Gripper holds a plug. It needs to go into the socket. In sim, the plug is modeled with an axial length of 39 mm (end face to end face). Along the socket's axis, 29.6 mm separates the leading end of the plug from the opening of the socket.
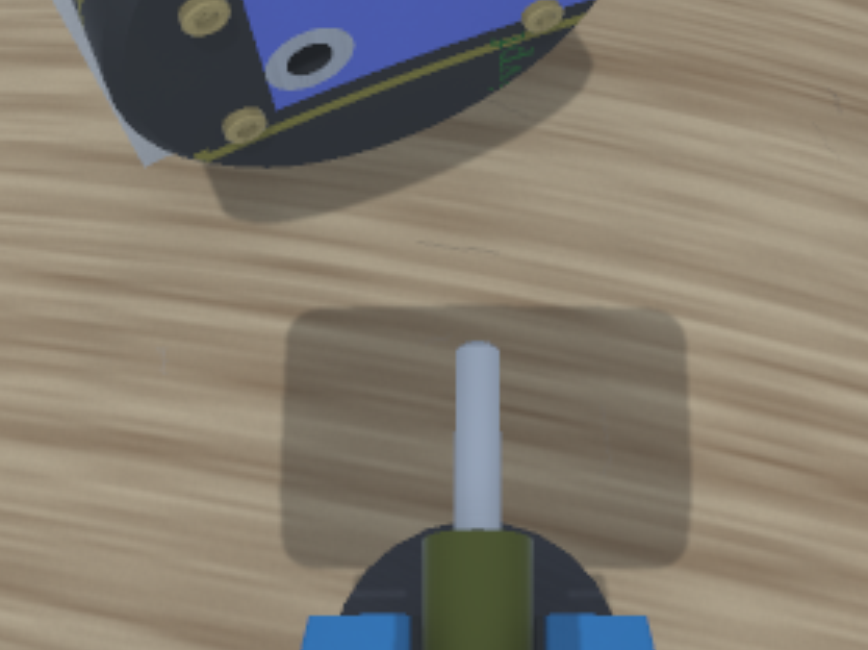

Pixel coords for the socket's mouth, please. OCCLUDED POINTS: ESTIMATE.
[309, 59]

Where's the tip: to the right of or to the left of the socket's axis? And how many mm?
Right, 1.9 mm

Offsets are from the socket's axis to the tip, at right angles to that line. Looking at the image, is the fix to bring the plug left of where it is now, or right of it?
The fix is to bring it left.

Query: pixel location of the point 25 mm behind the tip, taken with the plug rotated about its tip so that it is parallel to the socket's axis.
[595, 595]

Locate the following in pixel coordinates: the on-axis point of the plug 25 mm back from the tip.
[477, 619]

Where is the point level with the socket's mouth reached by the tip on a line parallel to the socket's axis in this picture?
[354, 100]

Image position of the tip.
[477, 346]

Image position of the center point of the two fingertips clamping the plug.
[477, 648]

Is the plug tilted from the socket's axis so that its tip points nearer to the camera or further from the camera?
Further

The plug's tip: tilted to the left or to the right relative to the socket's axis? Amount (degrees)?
Right, 24°

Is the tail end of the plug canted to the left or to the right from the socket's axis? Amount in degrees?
Left, 24°

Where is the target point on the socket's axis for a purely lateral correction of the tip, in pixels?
[440, 320]

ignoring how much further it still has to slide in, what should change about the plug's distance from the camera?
make it closer

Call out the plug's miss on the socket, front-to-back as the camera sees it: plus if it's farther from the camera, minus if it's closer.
+9.9 mm

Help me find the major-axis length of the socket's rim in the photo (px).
50 px

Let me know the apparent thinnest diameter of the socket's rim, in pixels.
27 px
